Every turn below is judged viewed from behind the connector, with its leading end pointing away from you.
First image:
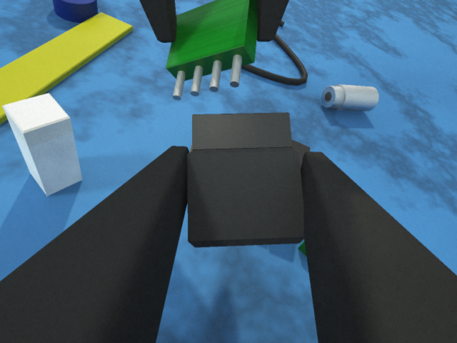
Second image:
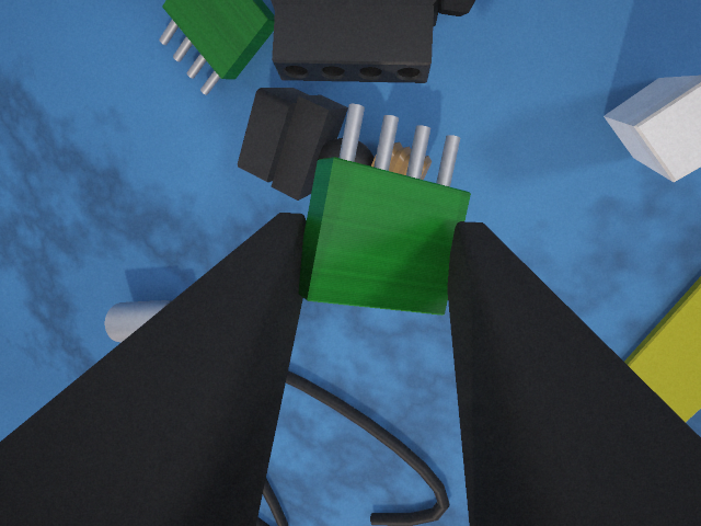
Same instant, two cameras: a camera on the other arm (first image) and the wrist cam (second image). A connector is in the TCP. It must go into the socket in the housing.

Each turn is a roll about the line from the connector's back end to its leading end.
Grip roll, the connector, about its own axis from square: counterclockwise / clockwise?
clockwise
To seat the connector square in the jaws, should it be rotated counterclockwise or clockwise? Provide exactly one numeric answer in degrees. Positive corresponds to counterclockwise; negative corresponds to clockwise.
28.0
